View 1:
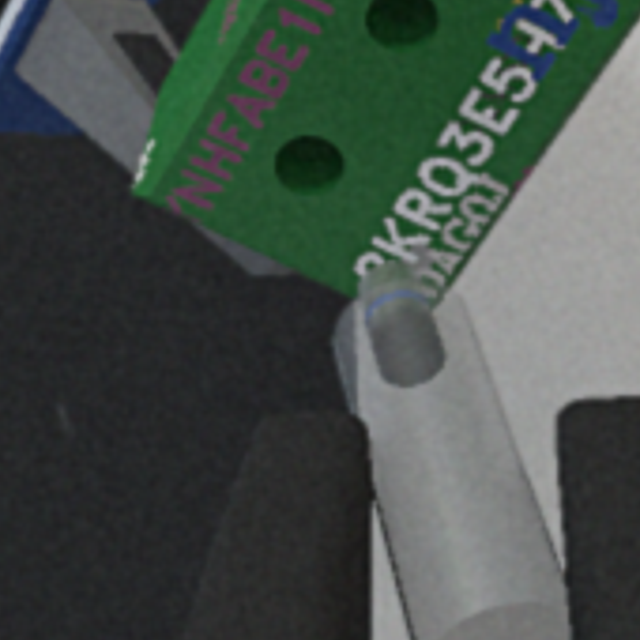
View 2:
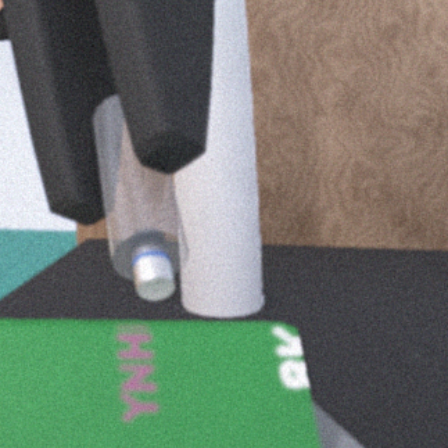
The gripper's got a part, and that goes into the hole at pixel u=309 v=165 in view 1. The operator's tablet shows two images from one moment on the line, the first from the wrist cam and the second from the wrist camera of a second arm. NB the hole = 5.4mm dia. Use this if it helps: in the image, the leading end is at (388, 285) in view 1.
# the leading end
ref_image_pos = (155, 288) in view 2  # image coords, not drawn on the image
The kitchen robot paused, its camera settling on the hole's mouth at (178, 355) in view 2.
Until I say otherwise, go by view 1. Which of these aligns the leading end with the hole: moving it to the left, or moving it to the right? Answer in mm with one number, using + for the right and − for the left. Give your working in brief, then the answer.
Leading end at (388, 285), hole at (309, 165)
Gap along the axis ≈ 11.1 mm
Pushed straight in, it lands at (391, 203)
Its miss has a component of 84.5 px to the right
Scale that way ≈ 13.11 px/mm
Offset = 84.5 / 13.11 = 6.4 mm
Answer: -6.4
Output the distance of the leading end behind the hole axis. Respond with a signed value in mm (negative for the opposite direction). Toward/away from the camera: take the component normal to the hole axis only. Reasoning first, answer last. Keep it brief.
View 1: leading end at (388, 285), hole at (309, 165)
View 2: leading end at (155, 288), hole at (178, 355)
Let g be the gap along the axis, d the offset away from view 1's camera, and s the offset to the right in view 1
s ≈ 6.4 mm
In view 1 it looks 7.9 mm out along the axis: 0.52 g + 0.86 d - 0.04 s = 7.9
In view 2 it looks 8.1 mm out along the axis: 0.94 g - 0.21 d - 0.27 s = 8.1
Solving: g = 11.1 mm, d = 2.8 mm
Answer: 2.8
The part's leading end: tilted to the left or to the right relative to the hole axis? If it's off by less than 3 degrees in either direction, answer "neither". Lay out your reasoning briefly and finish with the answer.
Leading end at (388, 285)
30 mm back along its center line: (490, 616)
If it were straight, that would be at (378, 583)
The difference has a component of 116.9 px to the right
At about 17.22 px/mm, that's 116.9 / 17.22 = 6.8 mm
Its tail end leans asin(6.8 / 30) = 13° that way, so its leading end points to the left
Answer: Left
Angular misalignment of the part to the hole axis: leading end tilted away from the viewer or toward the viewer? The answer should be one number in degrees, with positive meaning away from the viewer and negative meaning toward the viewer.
-6
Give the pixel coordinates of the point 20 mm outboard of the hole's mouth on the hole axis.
(292, 320)
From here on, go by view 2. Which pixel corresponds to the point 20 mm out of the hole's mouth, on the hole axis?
(159, 196)
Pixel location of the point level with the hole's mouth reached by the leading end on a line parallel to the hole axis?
(165, 377)
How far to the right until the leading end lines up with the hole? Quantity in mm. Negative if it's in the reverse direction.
1.7
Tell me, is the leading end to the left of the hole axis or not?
Yes
